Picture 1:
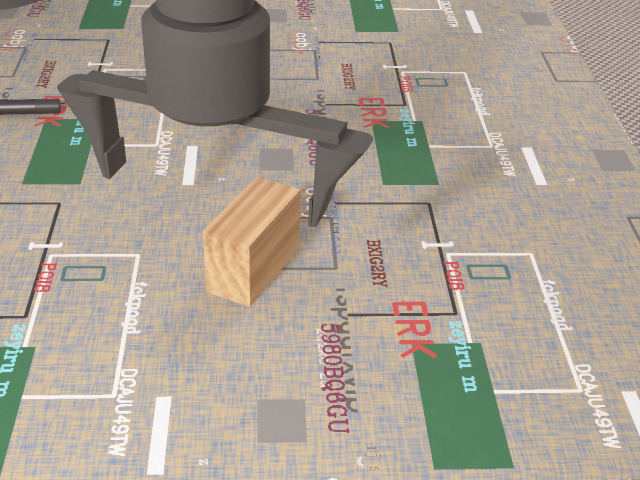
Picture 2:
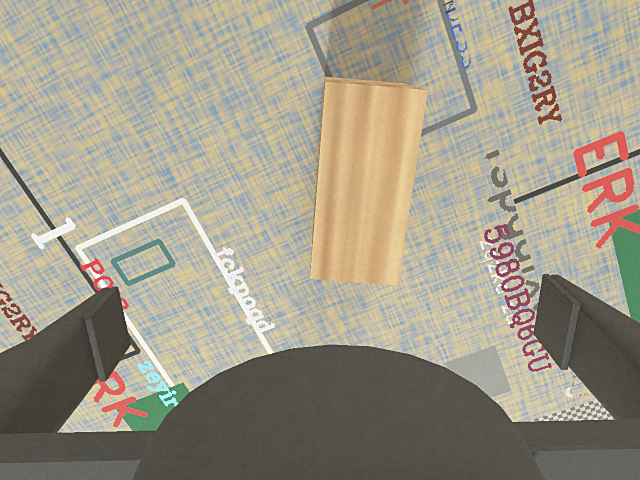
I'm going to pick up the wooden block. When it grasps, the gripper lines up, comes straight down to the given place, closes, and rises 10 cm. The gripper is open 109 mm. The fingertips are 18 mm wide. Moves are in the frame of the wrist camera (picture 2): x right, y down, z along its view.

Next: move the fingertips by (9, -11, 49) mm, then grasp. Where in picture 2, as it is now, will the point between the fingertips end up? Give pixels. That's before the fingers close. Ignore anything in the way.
(351, 261)

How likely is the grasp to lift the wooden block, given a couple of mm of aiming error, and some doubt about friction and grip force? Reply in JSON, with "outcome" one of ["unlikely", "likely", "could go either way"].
{"outcome": "likely"}

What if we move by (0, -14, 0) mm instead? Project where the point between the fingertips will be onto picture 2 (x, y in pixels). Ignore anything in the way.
(329, 257)

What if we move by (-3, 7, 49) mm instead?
(318, 309)

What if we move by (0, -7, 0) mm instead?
(329, 282)

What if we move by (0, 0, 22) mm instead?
(328, 299)

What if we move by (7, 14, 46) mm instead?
(345, 330)

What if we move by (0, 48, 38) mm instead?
(327, 431)

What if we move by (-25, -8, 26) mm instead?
(250, 273)

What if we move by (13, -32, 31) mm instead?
(367, 199)
